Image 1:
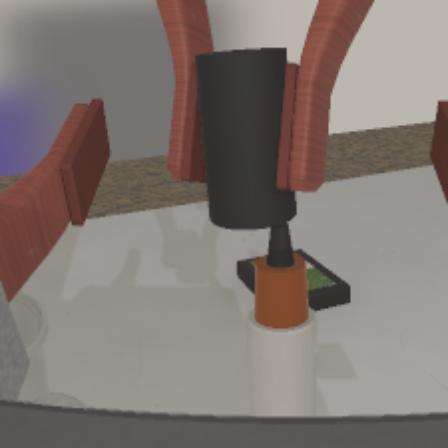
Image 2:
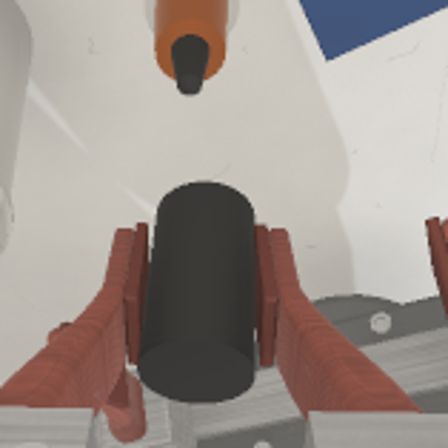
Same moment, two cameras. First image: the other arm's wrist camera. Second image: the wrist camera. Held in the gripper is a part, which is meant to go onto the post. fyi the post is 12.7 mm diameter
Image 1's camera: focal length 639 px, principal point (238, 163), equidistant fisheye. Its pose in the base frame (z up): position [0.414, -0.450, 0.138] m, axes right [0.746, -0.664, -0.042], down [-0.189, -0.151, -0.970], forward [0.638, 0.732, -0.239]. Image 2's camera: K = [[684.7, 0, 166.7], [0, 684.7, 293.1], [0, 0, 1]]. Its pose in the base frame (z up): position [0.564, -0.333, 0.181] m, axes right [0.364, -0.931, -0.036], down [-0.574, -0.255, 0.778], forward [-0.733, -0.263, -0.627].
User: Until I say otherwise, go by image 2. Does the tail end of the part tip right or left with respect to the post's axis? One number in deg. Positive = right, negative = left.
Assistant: -2
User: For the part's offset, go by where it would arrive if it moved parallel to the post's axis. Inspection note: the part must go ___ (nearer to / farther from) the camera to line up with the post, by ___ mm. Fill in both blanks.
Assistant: Nearer to, 19.6 mm
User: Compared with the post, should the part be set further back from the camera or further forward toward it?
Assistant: Further forward
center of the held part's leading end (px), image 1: (253, 216)
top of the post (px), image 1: (279, 224)
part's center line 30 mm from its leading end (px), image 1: (240, 55)
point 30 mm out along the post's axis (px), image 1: (275, 88)
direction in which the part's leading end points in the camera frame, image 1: [0.08, 0.97, 0.22]
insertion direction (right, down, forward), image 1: [0.04, 0.97, 0.24]
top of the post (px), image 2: (189, 85)
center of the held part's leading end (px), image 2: (205, 217)
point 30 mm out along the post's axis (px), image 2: (185, 227)
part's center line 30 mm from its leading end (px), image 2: (196, 369)
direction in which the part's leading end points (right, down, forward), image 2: [0.08, -0.78, 0.63]
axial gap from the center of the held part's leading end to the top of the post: 8.5 mm
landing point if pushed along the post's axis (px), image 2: (205, 182)
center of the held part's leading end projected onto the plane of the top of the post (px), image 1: (254, 258)
